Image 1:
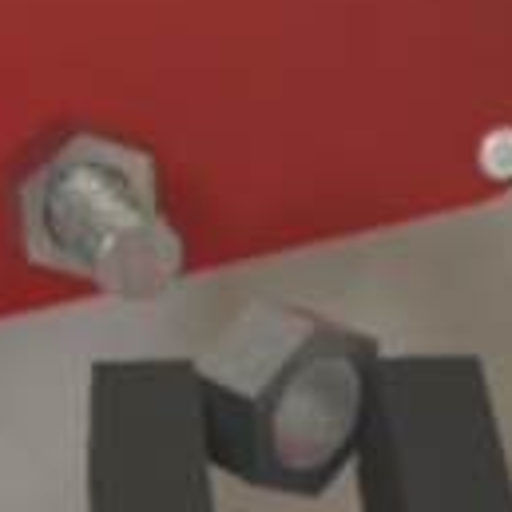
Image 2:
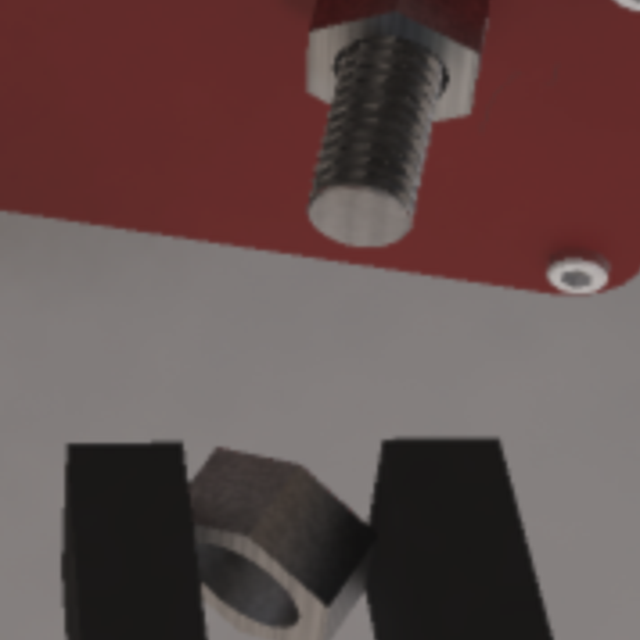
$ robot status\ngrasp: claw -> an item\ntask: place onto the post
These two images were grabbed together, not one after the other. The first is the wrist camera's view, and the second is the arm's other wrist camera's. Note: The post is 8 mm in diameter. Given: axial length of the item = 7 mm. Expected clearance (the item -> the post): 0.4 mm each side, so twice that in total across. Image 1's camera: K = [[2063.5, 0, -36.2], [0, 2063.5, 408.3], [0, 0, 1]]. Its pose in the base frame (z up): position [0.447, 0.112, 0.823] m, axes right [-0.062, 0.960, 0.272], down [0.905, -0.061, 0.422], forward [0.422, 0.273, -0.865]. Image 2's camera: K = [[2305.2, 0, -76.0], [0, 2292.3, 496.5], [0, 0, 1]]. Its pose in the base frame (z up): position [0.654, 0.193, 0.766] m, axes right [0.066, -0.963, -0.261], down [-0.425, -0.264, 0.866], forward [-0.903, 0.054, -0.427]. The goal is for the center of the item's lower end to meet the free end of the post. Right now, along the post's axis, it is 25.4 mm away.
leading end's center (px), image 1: (253, 382)
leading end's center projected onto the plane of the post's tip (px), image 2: (360, 219)
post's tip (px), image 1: (141, 262)
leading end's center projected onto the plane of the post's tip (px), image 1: (139, 263)
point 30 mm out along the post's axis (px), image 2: (279, 571)
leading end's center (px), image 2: (295, 513)
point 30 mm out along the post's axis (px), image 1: (280, 407)
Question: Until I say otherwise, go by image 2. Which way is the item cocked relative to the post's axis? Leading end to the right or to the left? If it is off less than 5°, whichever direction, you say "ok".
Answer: right
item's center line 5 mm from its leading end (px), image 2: (257, 566)
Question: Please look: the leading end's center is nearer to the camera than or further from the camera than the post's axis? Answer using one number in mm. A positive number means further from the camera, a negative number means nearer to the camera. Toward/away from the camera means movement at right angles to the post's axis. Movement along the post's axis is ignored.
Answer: 0.0
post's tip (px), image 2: (358, 218)
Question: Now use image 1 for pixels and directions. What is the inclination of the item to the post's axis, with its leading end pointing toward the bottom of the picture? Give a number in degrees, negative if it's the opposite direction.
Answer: 1
